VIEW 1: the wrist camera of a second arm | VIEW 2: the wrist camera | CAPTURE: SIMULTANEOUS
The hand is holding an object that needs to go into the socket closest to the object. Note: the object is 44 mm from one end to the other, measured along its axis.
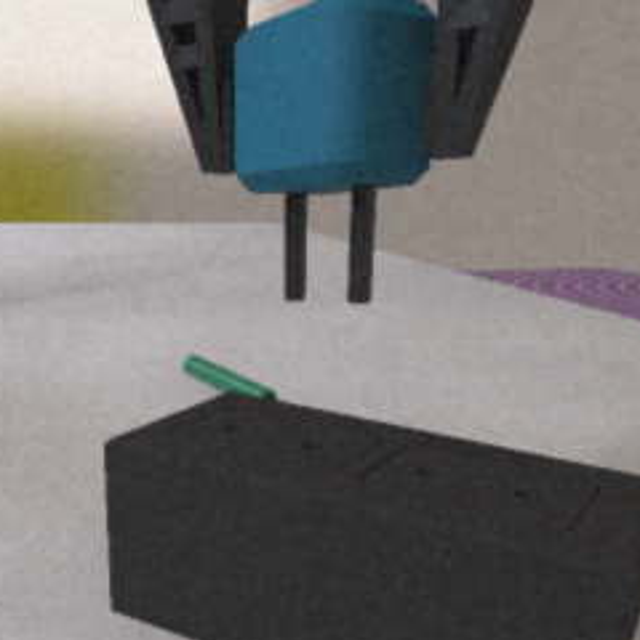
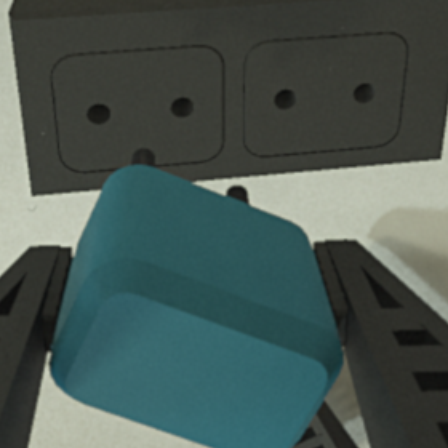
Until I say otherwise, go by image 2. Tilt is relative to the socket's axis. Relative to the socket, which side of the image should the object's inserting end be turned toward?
Left
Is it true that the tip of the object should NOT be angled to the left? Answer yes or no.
no
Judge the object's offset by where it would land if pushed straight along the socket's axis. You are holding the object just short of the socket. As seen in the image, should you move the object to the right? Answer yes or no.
No
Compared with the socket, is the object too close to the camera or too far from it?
Too close
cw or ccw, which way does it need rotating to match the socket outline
ccw
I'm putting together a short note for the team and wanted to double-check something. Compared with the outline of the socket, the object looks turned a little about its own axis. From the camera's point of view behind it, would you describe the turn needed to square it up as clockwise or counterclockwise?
Counterclockwise
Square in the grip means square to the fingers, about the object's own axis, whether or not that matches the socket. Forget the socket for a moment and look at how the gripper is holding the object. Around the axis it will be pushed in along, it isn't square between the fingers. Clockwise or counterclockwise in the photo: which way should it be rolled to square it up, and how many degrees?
counterclockwise, 25.1 degrees
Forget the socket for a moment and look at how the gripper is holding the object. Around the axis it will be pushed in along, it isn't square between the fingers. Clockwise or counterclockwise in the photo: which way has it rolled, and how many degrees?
clockwise, 25.1 degrees
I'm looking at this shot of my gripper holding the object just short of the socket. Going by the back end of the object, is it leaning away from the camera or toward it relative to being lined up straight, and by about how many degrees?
Toward the camera, 5.5°
